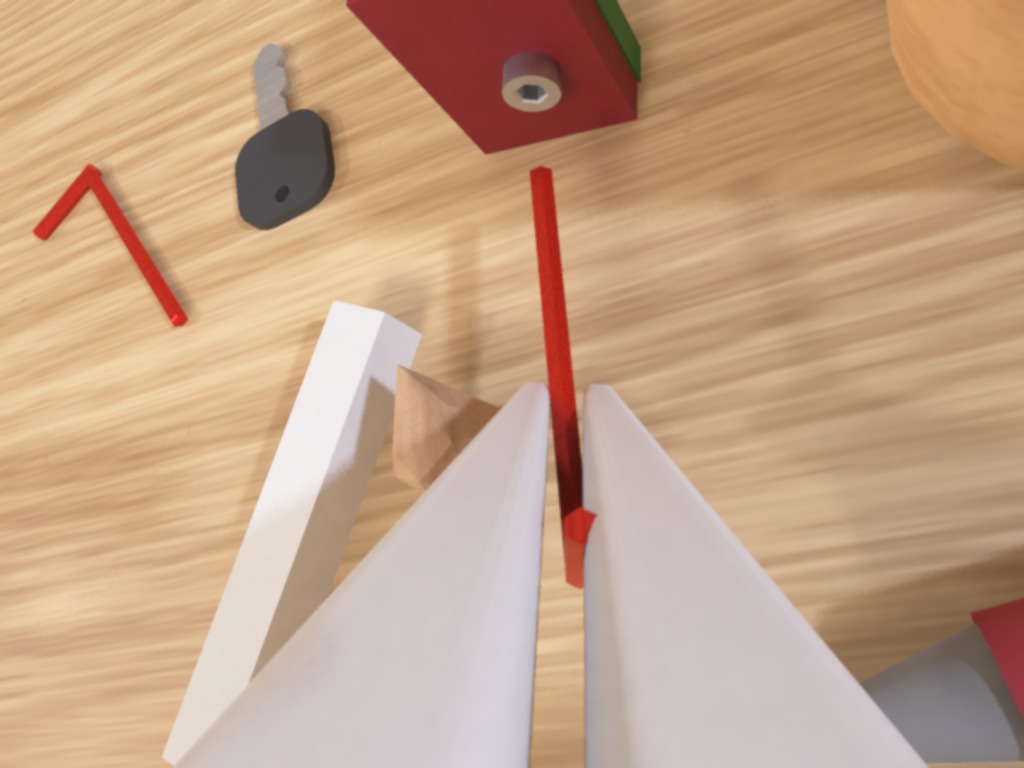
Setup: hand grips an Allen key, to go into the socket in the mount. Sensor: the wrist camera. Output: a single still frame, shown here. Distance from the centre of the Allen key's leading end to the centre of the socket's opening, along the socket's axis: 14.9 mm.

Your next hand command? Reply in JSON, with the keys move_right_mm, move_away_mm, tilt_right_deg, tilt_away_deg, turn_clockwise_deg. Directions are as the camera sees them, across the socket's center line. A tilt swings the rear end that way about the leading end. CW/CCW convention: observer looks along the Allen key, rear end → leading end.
{"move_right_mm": -2.0, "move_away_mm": 1.1, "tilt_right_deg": -6, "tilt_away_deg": 9, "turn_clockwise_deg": -23}
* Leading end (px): (540, 172)
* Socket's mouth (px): (531, 94)
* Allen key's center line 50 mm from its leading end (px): (570, 478)
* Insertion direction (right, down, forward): [0.04, -0.96, 0.27]
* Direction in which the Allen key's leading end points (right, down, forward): [-0.06, -0.91, 0.41]
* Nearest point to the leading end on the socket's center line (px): (528, 175)
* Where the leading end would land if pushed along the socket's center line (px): (543, 90)
